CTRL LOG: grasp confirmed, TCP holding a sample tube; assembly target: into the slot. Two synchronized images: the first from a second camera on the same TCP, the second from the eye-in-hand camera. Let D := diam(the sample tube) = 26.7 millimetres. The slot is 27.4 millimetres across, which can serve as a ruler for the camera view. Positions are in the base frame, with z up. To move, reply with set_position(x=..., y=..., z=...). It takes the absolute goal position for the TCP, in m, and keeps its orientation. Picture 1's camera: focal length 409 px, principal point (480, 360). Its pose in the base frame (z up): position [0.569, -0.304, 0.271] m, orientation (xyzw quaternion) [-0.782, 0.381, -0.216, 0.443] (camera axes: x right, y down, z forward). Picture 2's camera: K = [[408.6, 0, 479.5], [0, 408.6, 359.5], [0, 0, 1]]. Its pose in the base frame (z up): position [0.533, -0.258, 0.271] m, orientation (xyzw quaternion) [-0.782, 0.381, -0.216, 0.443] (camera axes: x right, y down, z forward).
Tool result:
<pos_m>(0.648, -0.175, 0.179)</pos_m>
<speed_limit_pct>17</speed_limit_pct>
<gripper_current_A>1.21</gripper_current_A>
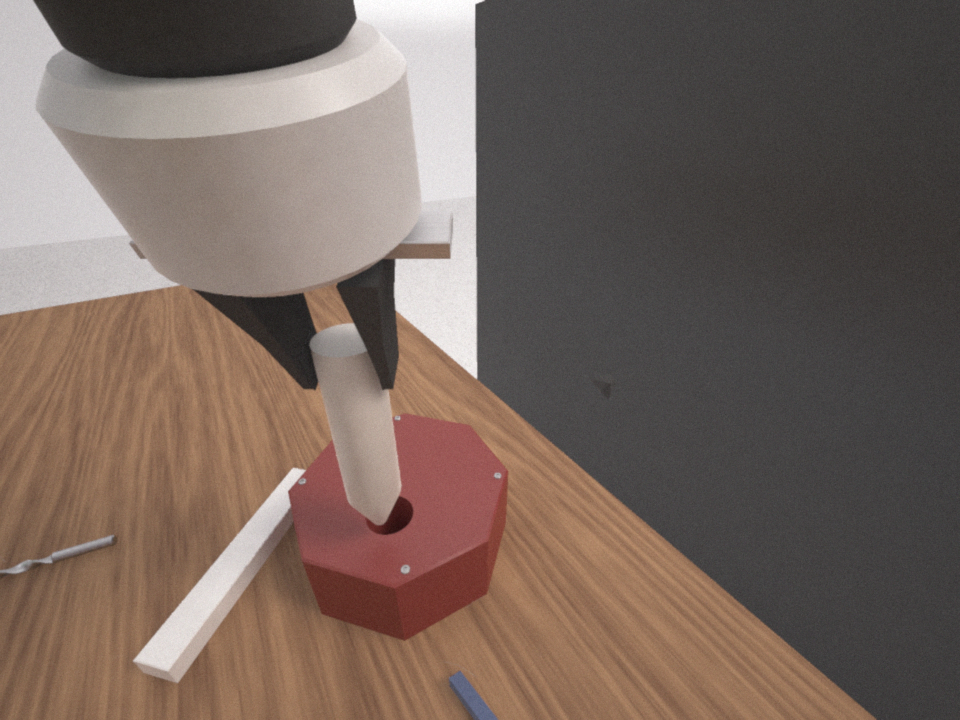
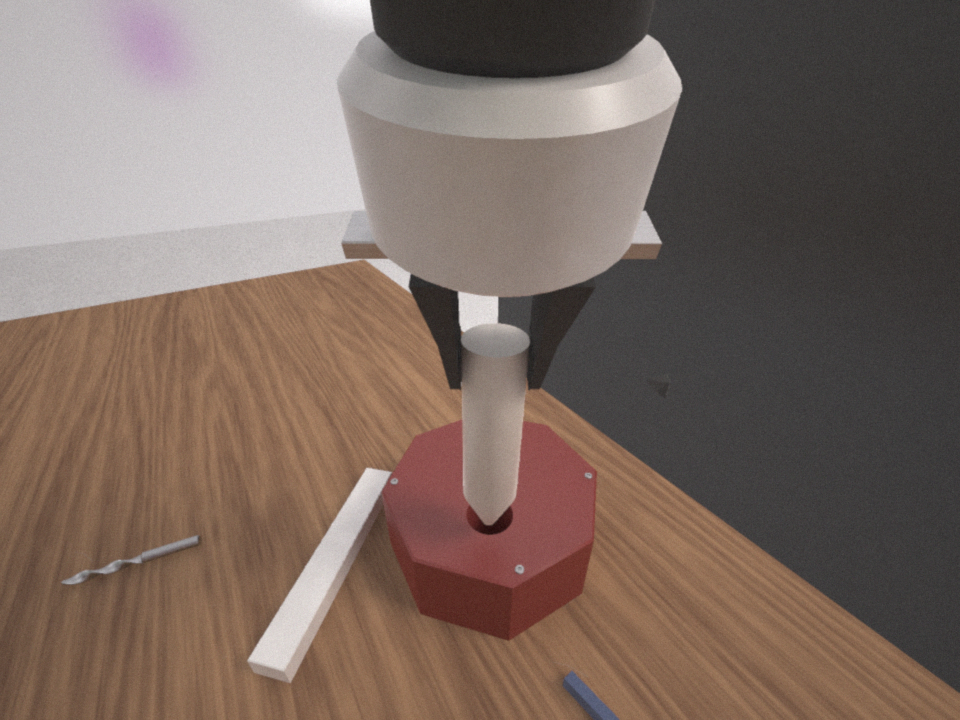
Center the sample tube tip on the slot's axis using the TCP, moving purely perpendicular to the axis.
set_position(x=0.660, y=-0.167, z=0.179)

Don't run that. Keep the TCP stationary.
set_position(x=0.648, y=-0.175, z=0.179)
